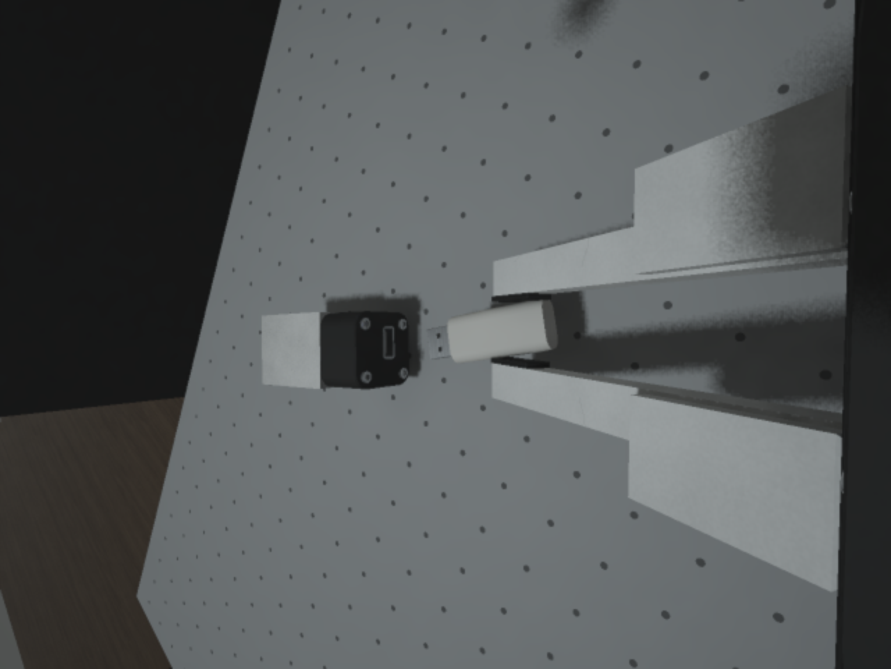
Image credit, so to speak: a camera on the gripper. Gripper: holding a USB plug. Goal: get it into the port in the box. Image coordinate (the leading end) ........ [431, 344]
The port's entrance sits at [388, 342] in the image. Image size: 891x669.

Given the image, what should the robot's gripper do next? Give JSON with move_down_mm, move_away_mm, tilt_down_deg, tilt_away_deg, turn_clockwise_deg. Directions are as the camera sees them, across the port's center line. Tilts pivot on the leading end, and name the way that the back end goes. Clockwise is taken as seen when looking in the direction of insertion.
{"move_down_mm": -0.8, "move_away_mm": 5.4, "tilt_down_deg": 8, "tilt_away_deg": 0, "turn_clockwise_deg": 0}
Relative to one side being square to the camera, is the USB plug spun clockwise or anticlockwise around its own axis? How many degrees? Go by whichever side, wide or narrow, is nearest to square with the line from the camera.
5 degrees clockwise
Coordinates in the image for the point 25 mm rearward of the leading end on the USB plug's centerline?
[484, 335]
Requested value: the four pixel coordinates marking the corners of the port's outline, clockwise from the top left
[384, 328], [392, 328], [393, 356], [384, 357]
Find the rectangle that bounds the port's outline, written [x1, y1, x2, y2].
[384, 328, 393, 357]
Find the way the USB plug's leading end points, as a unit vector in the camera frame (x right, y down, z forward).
[-0.79, 0.15, 0.60]
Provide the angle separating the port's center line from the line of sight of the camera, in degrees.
46
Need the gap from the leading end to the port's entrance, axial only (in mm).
28.7
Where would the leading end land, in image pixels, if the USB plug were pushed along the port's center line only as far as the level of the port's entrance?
[380, 344]
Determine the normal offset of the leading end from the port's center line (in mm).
5.5
